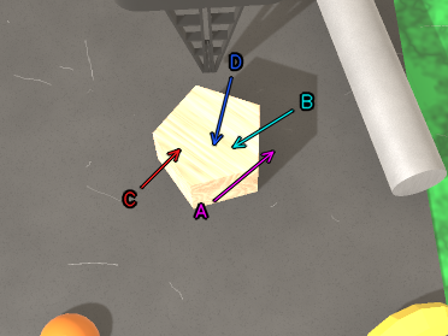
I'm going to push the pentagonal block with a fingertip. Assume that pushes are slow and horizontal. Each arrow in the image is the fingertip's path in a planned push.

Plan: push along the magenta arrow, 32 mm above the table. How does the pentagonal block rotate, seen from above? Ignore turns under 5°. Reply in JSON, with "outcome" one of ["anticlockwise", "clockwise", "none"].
{"outcome": "anticlockwise"}
